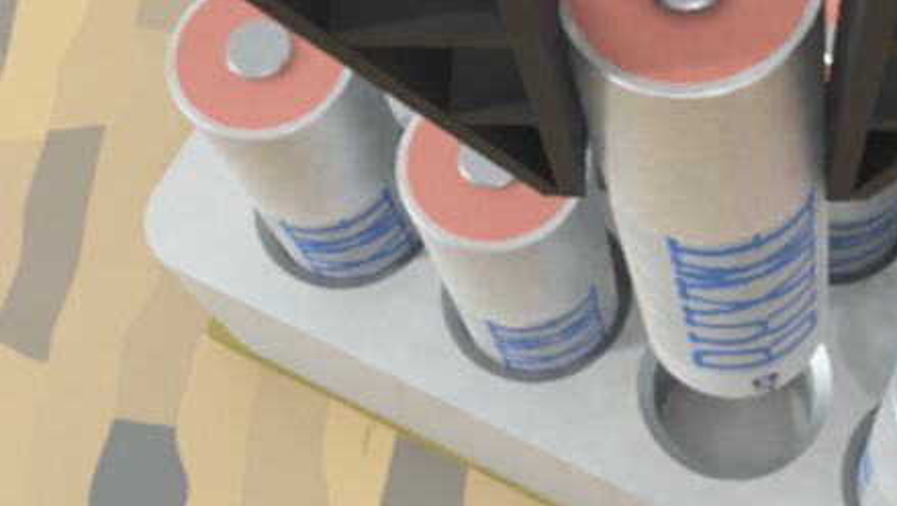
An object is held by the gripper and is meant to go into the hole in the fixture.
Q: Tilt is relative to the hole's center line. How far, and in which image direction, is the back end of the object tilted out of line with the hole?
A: 4° to the left

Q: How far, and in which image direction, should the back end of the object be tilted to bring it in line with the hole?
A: 4° to the right

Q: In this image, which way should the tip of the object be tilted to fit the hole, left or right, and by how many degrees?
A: Left, 4 degrees

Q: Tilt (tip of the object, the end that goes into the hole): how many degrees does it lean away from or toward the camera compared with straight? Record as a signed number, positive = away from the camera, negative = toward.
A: -4°

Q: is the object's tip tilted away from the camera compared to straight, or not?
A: no

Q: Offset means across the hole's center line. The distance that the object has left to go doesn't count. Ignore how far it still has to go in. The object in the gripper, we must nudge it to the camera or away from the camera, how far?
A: To the camera, 1.0 mm.
